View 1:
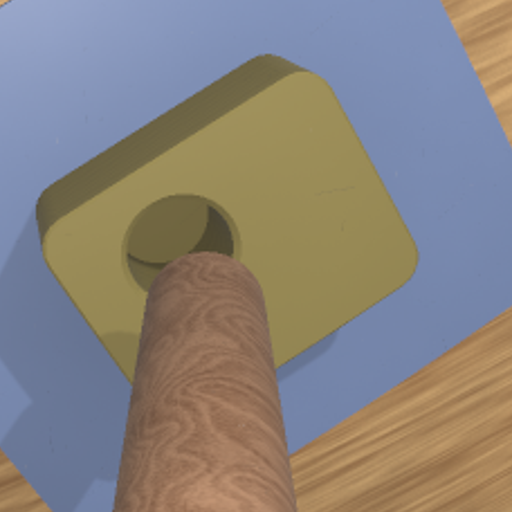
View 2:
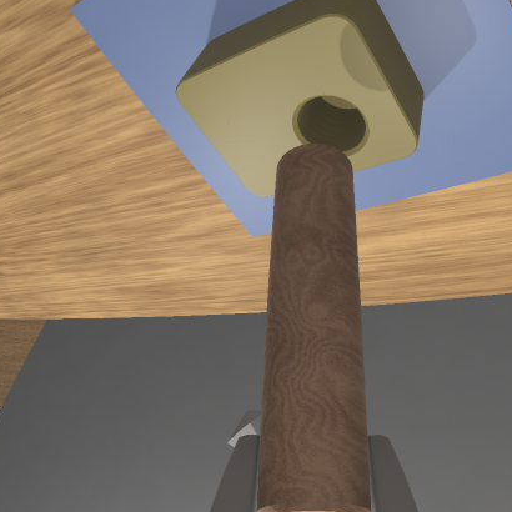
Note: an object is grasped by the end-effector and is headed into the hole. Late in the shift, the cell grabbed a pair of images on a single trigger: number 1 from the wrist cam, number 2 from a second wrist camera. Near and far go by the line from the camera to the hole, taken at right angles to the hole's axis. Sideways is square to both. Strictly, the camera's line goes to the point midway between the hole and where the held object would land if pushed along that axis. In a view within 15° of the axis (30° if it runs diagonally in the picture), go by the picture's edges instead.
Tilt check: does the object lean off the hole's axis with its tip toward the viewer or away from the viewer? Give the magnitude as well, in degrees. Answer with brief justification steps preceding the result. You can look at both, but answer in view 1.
Tip at [205, 305]
50 mm back along its center line: [205, 409]
If it were straight, that would be at [267, 411]
The difference has a component of 29.6 px toward the viewer
At about 5.08 px/mm, that's 29.6 / 5.08 = 5.8 mm
Its rear end leans asin(5.8 / 50) = 7° that way, so its tip points away from the viewer
So: Away, 7°
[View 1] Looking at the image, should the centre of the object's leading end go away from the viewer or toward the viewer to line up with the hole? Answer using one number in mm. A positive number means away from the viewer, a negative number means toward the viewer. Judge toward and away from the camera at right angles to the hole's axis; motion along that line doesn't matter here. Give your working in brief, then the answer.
View 1: tip at [205, 305], hole at [181, 253]
View 2: tip at [314, 169], hole at [330, 127]
Let g be the gap along the axis, d the offset away from view 1's camera, and s the offset to the right in view 1
s ≈ -1.4 mm
In view 1 it looks 12.2 mm out along the axis: 0.36 g + 0.93 d + 0.01 s = 12.2
In view 2 it looks 14.8 mm out along the axis: 0.62 g - 0.59 d + 0.52 s = 14.8
Solving: g = 27.4 mm, d = 2.5 mm
So: -2.5
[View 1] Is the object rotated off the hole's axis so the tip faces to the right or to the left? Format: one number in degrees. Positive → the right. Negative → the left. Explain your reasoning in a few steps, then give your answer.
Tip at [205, 305]
50 mm back along its center line: [205, 409]
If it were straight, that would be at [267, 411]
The difference has a component of 52.0 px to the left
At about 5.93 px/mm, that's 52.0 / 5.93 = 8.8 mm
Its rear end leans asin(8.8 / 50) = 10° that way, so its tip points to the right
So: 10
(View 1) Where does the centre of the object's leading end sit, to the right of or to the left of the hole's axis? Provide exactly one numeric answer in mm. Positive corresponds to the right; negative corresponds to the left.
-1.4
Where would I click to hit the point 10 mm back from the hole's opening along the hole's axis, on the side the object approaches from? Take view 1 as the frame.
[189, 266]
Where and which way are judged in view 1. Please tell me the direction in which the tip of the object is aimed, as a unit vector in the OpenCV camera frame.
[-0.03, -0.19, 0.98]
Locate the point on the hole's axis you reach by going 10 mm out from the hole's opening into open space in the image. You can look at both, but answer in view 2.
[324, 144]
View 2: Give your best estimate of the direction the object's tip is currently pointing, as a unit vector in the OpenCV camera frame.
[-0.01, -0.73, 0.68]
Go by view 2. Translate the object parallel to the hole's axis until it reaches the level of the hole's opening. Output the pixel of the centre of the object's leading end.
[330, 121]
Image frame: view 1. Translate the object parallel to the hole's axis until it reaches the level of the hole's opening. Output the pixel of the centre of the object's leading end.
[181, 264]
